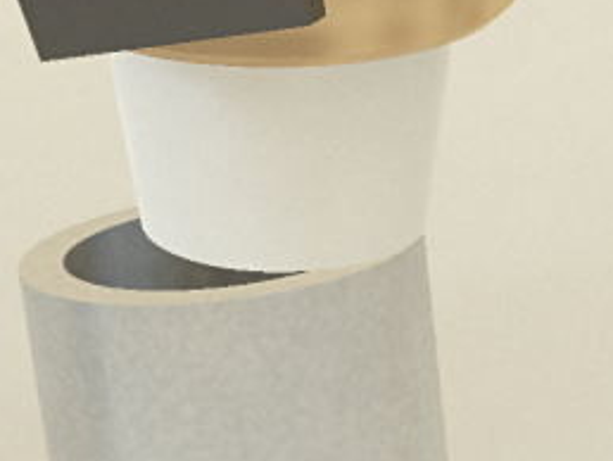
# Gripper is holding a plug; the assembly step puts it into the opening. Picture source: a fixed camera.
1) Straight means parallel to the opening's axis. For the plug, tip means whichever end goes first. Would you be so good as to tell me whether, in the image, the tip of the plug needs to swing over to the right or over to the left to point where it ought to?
It needs to swing 5° over to the right.
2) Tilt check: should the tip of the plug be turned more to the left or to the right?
right
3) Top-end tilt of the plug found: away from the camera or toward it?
The top end is tilted 7° toward the camera.
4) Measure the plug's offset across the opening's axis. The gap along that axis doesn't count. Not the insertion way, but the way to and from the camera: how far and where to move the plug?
13.5 mm farther from the camera
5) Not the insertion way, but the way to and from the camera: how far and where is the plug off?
13.5 mm too close to the camera
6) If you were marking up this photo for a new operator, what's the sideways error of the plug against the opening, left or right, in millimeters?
Right, 4.9 mm
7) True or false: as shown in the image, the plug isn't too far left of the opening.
True
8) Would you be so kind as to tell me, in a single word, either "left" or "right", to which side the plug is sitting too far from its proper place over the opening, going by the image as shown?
right
